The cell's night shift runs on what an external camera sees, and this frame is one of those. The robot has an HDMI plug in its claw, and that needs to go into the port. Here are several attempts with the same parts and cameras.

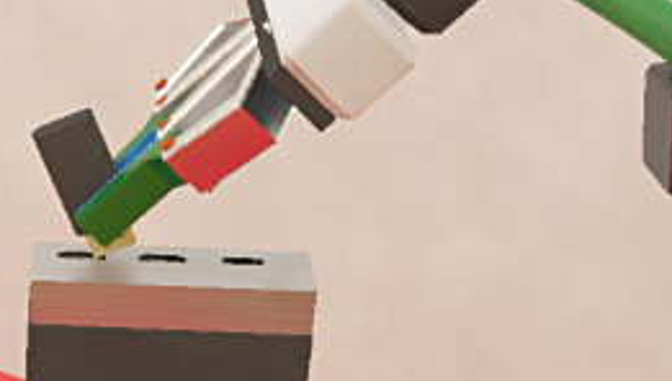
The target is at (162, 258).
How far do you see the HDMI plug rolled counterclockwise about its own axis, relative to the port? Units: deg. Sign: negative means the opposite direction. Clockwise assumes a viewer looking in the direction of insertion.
0
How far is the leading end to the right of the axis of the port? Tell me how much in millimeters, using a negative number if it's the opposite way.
-14.3

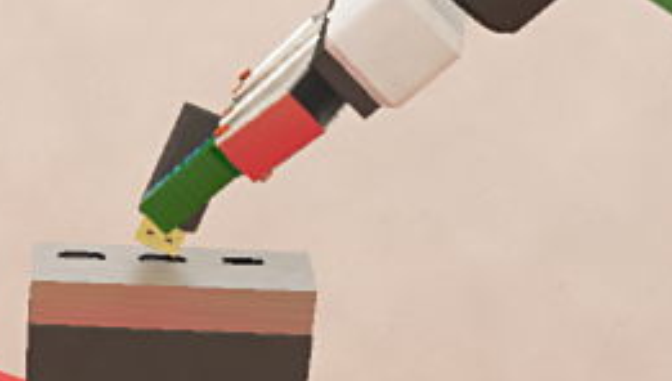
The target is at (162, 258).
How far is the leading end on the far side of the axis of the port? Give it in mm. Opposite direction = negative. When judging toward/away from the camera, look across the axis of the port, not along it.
0.5
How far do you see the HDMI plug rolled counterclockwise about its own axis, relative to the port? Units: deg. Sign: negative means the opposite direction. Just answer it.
-6
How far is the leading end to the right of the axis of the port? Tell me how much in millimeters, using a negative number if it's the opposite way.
-2.7

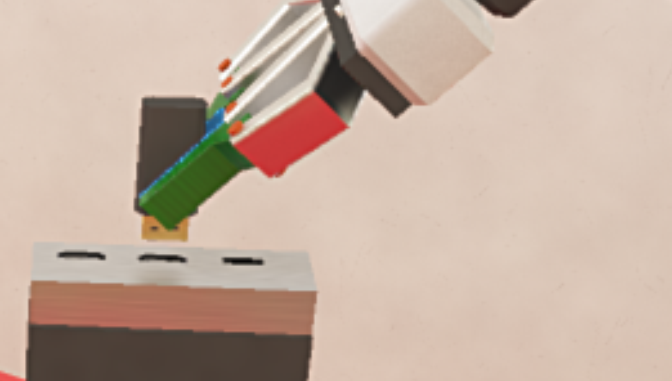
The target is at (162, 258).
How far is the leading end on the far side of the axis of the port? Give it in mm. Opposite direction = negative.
0.0
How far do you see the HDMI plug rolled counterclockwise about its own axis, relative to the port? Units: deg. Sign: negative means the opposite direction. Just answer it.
0
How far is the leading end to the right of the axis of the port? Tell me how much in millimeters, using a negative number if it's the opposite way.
0.0

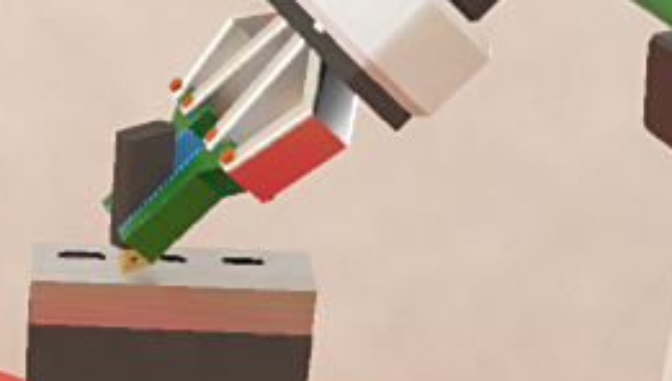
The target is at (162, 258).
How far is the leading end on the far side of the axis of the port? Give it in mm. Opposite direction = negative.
-12.8
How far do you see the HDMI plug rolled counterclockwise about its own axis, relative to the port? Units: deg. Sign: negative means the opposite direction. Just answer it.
39
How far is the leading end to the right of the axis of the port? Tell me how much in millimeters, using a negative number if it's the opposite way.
-7.5

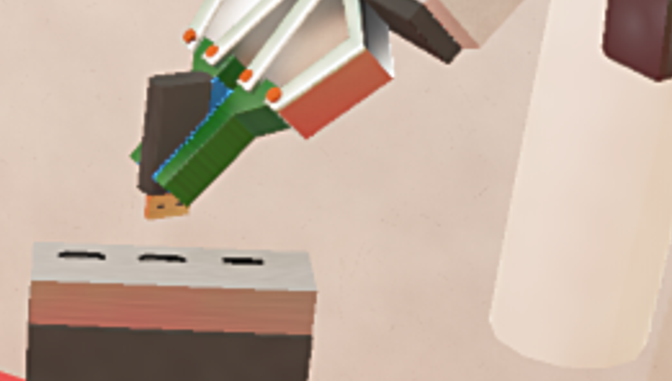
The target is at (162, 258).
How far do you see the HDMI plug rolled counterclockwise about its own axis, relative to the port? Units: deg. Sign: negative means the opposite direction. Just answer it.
25
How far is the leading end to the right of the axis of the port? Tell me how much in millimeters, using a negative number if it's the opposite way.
-0.2

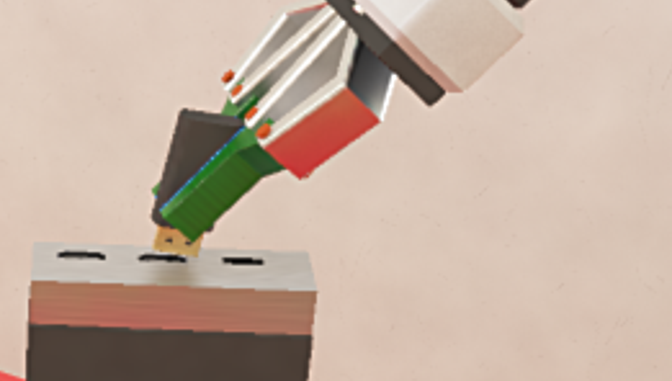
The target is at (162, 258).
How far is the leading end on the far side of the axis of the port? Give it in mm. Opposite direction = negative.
-0.7
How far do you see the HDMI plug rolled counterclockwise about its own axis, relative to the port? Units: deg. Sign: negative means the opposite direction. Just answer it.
7
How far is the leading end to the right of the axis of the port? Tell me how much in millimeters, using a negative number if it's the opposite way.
3.4

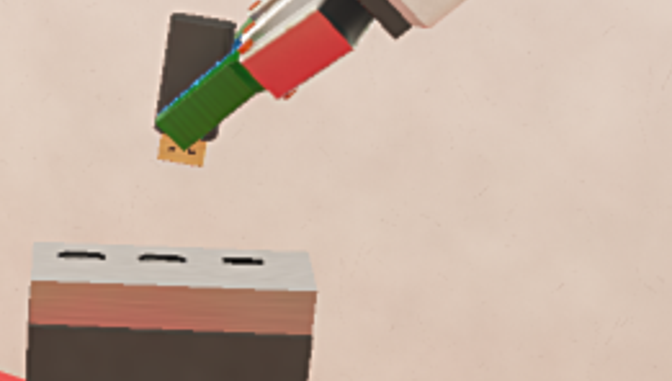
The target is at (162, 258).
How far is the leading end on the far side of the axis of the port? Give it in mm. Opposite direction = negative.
10.1
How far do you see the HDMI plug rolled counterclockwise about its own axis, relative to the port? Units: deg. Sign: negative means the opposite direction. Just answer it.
-13
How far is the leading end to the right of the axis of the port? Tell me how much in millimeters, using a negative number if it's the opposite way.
3.3

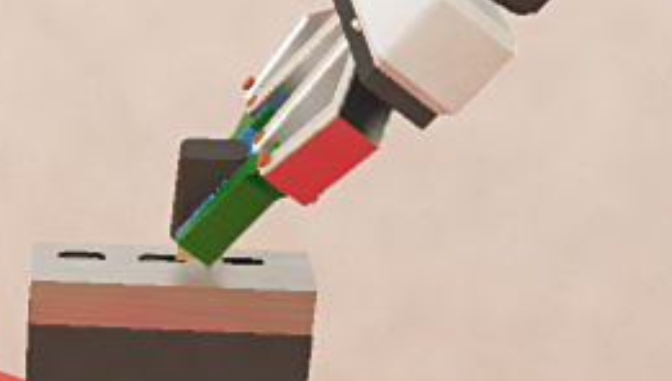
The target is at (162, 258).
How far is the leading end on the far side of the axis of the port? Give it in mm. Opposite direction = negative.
-1.7
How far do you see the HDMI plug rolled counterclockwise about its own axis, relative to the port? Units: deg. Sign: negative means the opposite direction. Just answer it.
0
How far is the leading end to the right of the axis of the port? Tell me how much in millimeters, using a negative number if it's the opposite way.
11.2
